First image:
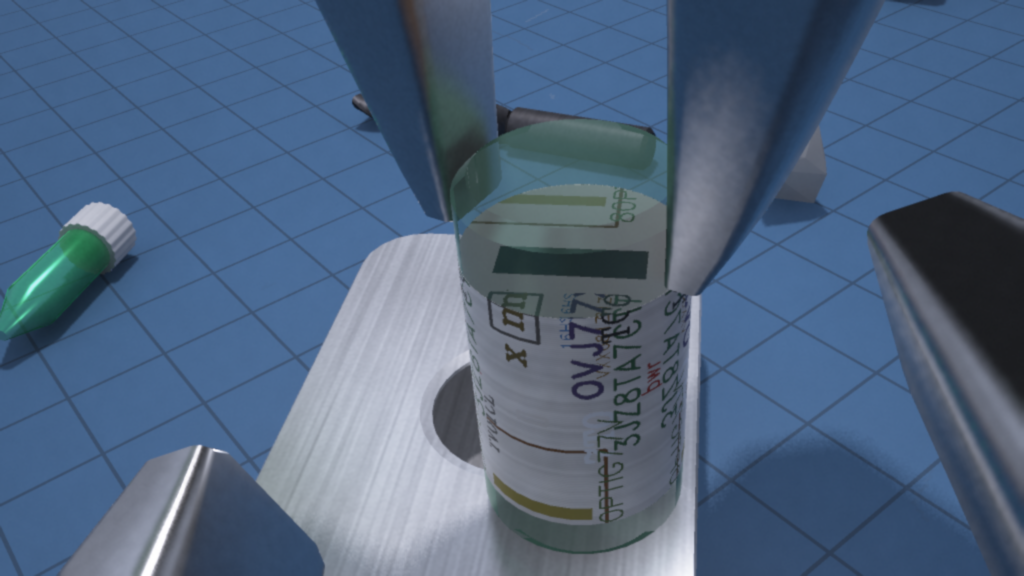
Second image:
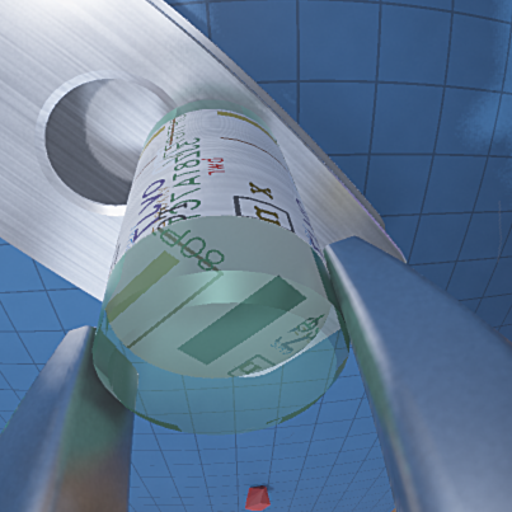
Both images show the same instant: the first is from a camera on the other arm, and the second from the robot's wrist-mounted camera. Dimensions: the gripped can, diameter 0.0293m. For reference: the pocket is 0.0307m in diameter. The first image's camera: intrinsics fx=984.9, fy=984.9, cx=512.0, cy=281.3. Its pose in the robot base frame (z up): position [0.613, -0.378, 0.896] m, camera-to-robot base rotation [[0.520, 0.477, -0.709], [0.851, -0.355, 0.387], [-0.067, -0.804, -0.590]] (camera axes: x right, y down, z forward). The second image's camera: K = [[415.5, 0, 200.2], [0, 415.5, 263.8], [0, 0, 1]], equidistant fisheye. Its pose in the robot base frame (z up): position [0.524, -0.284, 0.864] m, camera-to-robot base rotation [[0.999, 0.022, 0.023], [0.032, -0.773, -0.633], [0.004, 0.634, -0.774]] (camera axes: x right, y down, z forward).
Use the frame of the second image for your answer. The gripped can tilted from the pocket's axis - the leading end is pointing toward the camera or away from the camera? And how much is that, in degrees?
0°
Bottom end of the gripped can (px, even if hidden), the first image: (583, 483)
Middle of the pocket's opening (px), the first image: (522, 402)
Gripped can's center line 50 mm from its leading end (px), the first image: (572, 201)
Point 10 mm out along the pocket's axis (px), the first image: (518, 357)
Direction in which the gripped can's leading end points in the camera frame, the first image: [0.07, 0.80, 0.59]
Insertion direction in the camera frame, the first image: [0.07, 0.80, 0.59]
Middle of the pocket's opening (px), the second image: (110, 148)
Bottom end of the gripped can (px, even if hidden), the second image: (210, 162)
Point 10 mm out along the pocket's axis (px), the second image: (100, 168)
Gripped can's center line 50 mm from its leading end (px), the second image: (221, 351)
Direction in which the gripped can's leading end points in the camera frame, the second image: [-0.01, -0.64, 0.77]
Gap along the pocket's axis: 1.3 mm
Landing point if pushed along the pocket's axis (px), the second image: (210, 159)
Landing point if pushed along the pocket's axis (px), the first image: (583, 489)
